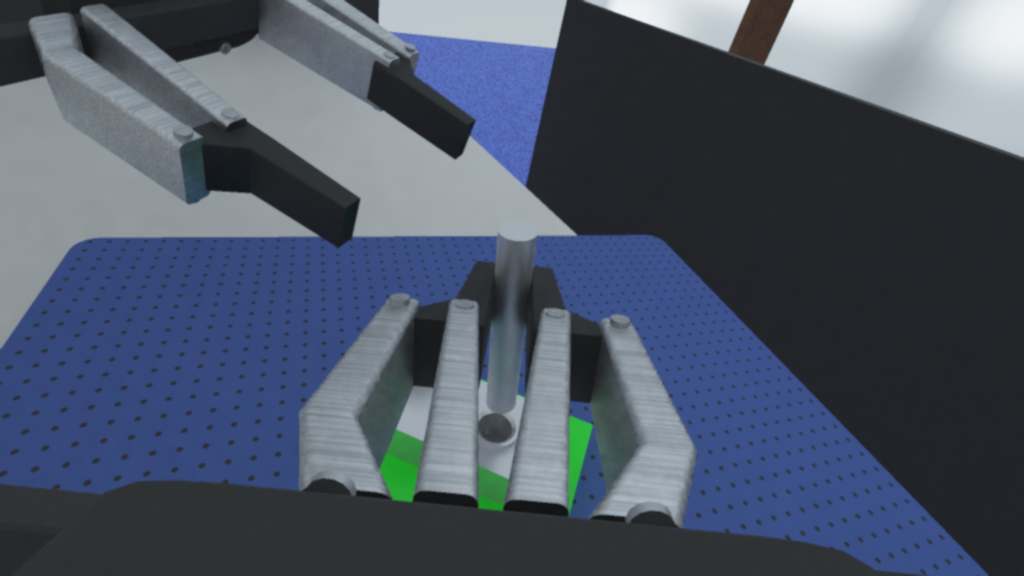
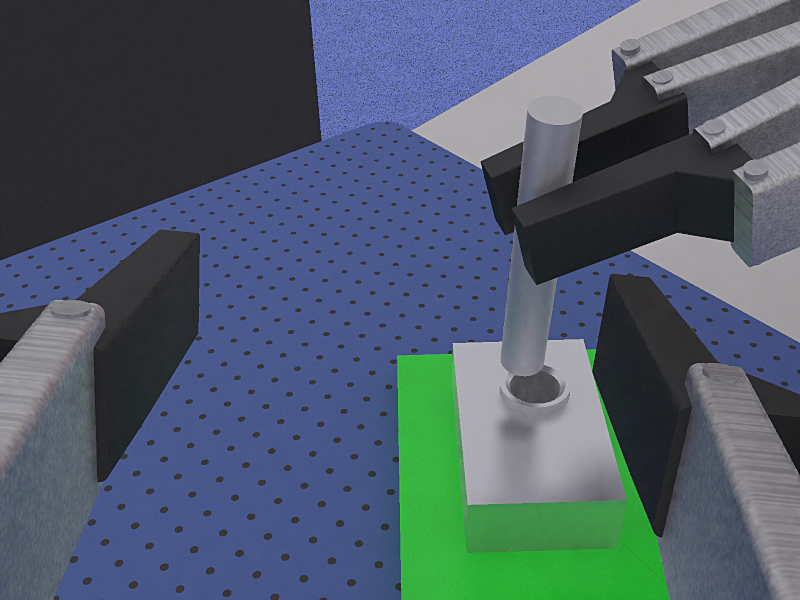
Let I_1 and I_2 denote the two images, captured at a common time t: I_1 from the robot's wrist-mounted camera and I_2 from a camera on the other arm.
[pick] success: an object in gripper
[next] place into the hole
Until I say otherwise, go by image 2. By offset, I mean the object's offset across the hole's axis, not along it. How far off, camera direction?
1.7 mm too close to the camera.
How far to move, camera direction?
1.7 mm away from the camera.
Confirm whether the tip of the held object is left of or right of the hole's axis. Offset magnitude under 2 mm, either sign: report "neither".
Left
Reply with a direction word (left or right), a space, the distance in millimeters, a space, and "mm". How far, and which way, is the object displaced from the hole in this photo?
left 3.7 mm
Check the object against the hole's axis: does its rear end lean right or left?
Right
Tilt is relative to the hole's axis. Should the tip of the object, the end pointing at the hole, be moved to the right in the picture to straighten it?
Yes
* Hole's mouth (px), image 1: (495, 425)
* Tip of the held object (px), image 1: (501, 401)
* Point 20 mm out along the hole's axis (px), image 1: (505, 390)
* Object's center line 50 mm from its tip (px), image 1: (511, 294)
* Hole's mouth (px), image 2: (535, 383)
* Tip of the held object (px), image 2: (522, 360)
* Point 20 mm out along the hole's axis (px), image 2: (540, 322)
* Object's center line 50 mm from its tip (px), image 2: (543, 200)
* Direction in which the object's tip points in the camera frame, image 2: [0.00, 0.73, 0.68]
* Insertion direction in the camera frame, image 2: [0.03, 0.80, 0.60]
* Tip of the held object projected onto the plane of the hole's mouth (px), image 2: (520, 386)
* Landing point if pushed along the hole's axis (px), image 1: (497, 416)
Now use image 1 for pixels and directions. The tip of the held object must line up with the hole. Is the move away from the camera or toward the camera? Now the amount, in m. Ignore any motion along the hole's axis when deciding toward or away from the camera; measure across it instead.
Toward, 0.0040 m
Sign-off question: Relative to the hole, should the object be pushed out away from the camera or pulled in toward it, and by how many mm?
In toward the camera, 4.0 mm
